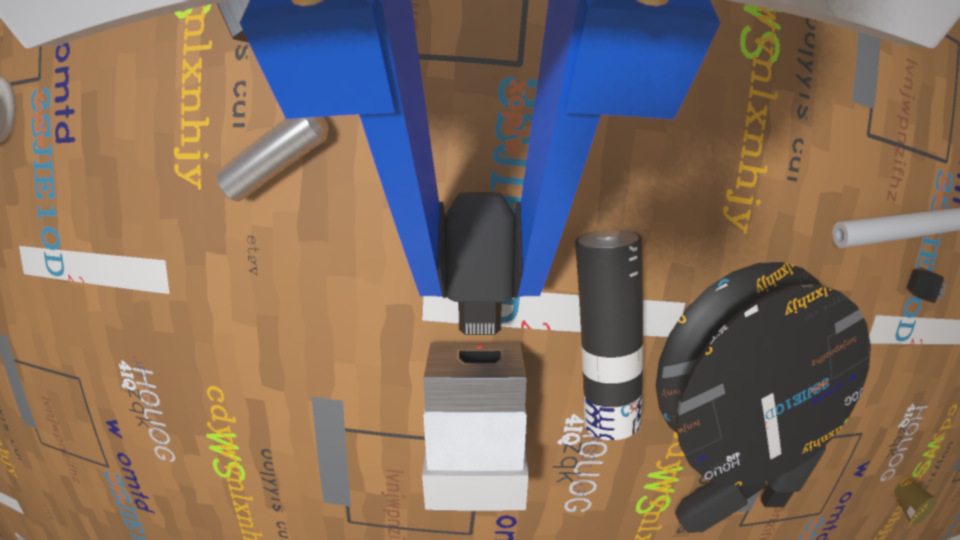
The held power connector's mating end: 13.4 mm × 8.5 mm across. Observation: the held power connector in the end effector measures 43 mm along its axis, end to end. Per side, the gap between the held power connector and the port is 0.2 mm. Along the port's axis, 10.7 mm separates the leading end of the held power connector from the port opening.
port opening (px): [479, 357]
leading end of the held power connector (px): [480, 329]
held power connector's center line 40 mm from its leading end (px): [480, 203]
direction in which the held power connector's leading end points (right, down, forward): [0.00, 0.95, 0.32]
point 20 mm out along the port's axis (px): [479, 300]
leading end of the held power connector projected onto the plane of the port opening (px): [480, 359]
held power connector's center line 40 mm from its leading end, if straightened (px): [480, 203]

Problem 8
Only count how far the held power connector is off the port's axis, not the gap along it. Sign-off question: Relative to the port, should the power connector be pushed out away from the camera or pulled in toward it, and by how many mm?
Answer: Out away from the camera, 1.5 mm

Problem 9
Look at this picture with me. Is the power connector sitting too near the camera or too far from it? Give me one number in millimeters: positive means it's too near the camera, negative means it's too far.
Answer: +1.5 mm

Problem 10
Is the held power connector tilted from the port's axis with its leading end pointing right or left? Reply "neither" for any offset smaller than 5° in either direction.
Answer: neither

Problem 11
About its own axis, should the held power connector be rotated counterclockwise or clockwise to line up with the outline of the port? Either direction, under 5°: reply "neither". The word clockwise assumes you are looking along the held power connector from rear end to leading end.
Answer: neither
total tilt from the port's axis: 0.0°
